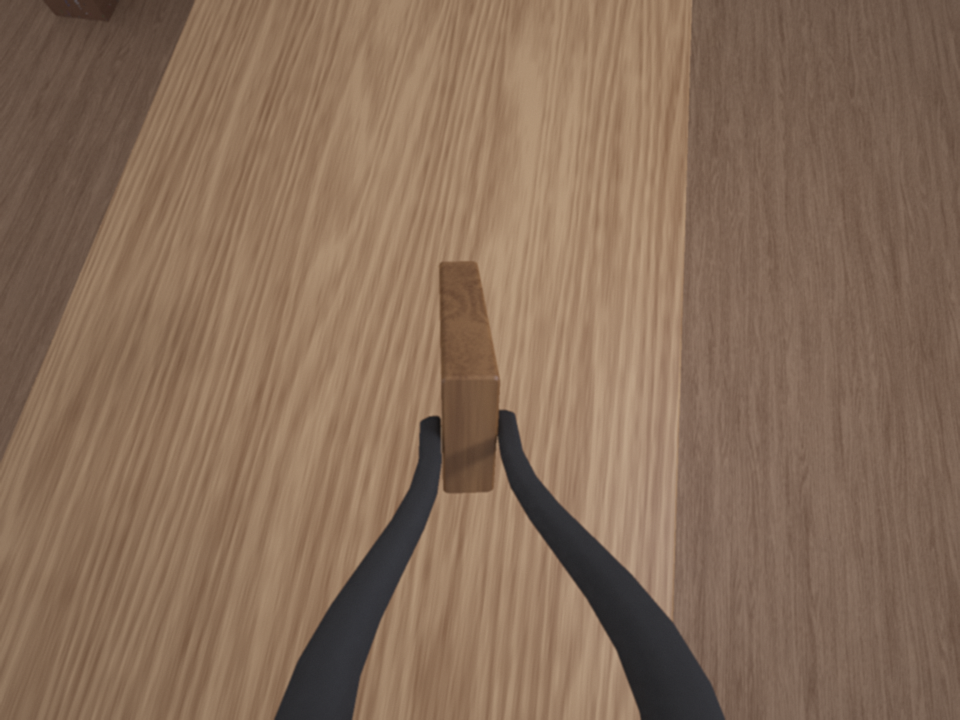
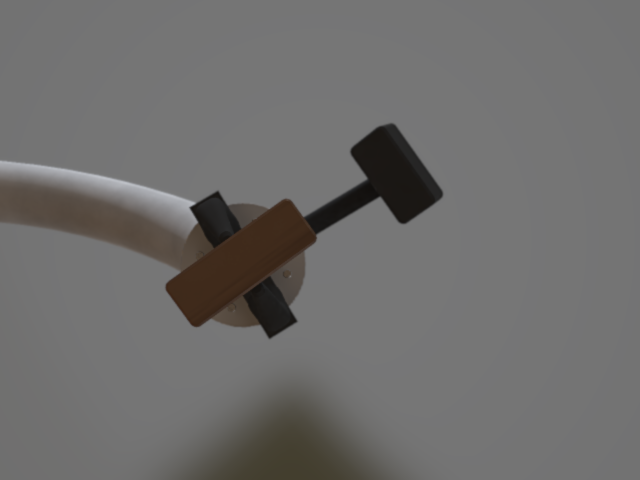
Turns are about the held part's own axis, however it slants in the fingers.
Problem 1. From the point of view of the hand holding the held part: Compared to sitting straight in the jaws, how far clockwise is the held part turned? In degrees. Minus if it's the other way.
4.7
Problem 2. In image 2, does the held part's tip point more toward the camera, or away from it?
Toward
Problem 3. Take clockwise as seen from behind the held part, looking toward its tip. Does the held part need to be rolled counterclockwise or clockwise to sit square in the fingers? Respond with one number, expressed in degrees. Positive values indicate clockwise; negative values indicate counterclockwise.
-4.7
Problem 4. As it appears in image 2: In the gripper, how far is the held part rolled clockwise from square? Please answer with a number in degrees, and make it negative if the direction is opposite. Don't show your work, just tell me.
-4.7
